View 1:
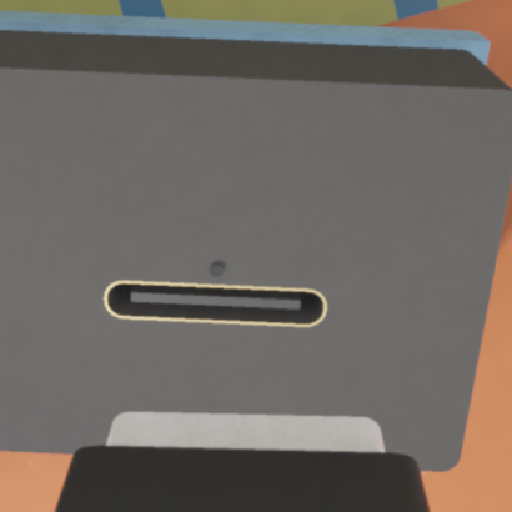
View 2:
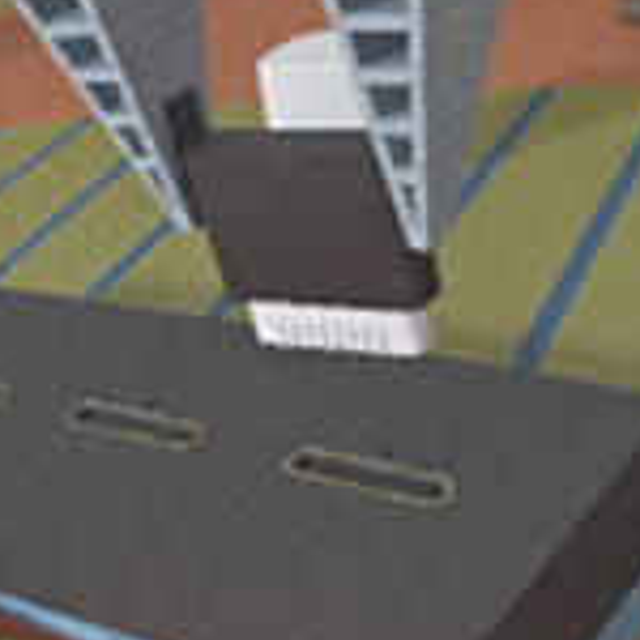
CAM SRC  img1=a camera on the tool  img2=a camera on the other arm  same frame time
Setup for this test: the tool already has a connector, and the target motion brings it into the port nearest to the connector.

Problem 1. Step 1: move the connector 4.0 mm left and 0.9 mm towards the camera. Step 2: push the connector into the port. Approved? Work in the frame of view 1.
Not yet. Roll the connector 3° clockwise, as seen from its back end. Then make that move, and slide it straight in.
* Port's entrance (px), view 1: (215, 303)
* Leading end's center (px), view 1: (245, 431)
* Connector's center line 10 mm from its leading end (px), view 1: (242, 492)
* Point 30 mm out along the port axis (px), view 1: (209, 443)
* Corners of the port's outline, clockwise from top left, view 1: (107, 282), (324, 291), (321, 325), (108, 315)
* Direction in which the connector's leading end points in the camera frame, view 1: [0.06, -0.35, 0.94]
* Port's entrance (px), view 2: (367, 475)
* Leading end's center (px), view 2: (344, 340)
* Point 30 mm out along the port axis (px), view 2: (321, 315)
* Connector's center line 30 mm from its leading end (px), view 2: (293, 156)
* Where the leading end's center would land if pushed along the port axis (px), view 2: (385, 483)
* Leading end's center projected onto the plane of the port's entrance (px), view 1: (243, 310)
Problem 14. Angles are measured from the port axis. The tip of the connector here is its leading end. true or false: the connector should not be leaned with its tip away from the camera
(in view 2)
false
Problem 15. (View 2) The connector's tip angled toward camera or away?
toward
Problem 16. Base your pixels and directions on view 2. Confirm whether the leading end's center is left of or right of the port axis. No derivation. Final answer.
Right
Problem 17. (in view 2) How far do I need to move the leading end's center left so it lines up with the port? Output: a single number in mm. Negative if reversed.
2.3
